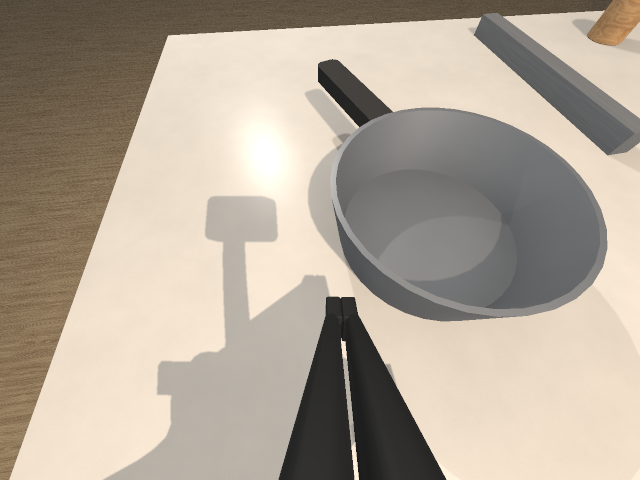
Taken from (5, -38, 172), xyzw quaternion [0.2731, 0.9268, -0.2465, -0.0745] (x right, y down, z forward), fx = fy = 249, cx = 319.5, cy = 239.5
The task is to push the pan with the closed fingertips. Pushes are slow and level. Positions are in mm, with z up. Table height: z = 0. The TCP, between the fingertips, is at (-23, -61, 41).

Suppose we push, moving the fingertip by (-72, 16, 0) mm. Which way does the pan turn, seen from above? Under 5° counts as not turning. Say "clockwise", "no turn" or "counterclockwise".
counterclockwise
